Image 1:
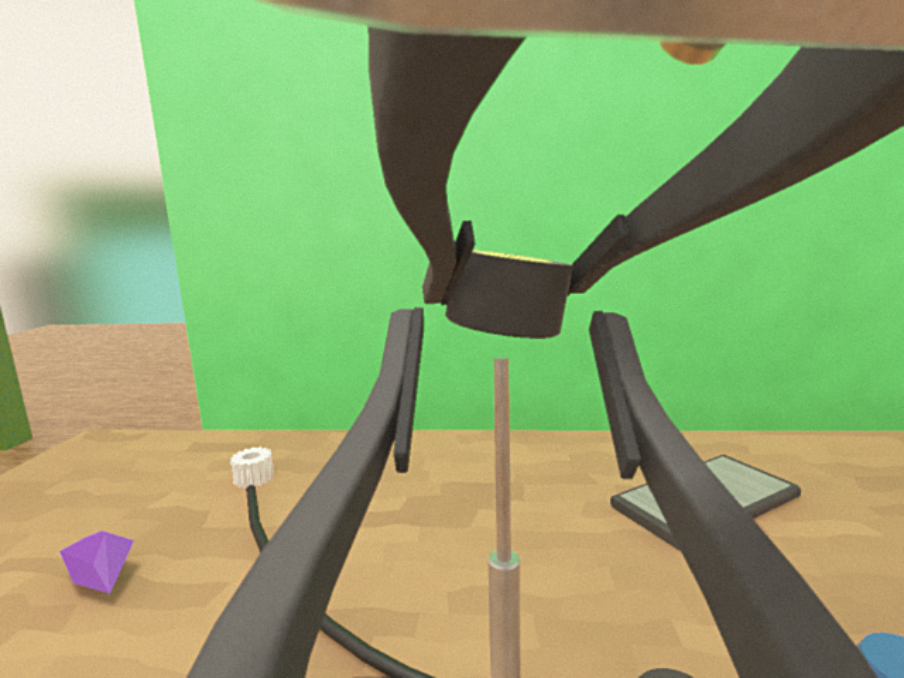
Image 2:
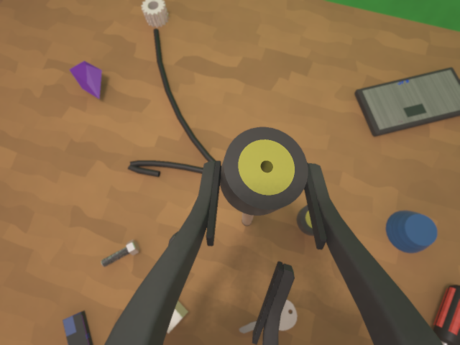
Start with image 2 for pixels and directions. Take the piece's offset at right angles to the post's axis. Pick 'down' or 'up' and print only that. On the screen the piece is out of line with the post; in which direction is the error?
down
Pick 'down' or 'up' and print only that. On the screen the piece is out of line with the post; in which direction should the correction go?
up
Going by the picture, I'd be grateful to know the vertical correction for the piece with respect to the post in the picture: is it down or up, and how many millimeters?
Up, 1.2 mm
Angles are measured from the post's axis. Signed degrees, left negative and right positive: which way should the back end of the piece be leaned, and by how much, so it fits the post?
-10°
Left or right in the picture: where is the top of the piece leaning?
Right
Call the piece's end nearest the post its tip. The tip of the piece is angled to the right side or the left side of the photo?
It is angled to the left side.
